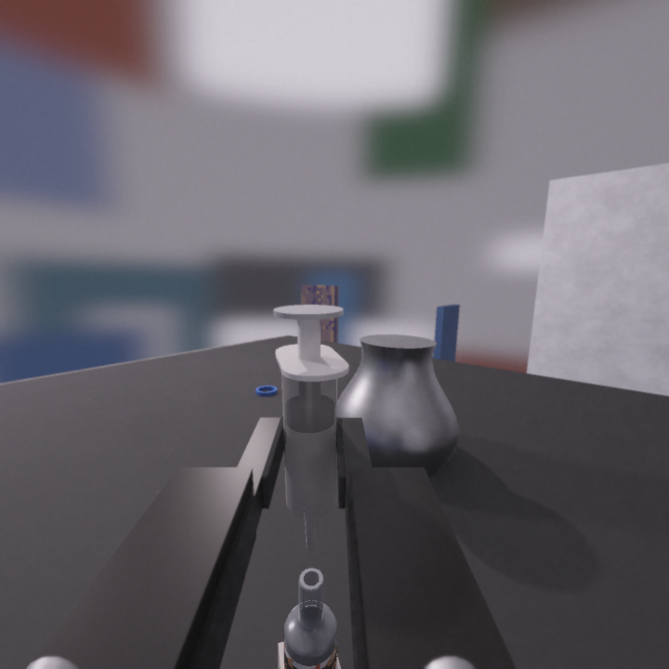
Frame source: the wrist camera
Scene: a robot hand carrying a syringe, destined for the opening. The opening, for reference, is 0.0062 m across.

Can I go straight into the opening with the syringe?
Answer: Not yet. Tilt the syringe's back end 3 degrees to the far side, pivoting on its tip. Move the syringe 5.6 mm to the far side. Then guide it straight in.

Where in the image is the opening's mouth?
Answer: (311, 578)

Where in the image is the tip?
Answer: (312, 546)

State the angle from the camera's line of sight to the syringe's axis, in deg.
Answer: 44

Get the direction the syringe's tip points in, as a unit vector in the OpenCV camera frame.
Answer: [0.00, 0.98, 0.21]

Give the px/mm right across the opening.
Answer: 2.6

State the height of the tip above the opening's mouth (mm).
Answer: 19.3

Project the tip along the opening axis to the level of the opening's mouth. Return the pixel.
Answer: (311, 592)
